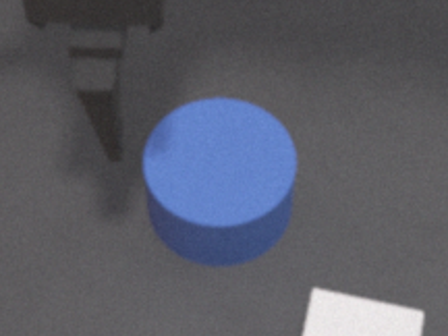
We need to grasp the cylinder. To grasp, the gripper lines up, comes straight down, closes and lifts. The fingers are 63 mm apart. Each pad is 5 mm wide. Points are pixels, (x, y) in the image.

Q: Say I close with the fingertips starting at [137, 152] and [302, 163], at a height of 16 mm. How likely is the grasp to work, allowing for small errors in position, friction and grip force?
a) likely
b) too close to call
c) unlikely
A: a
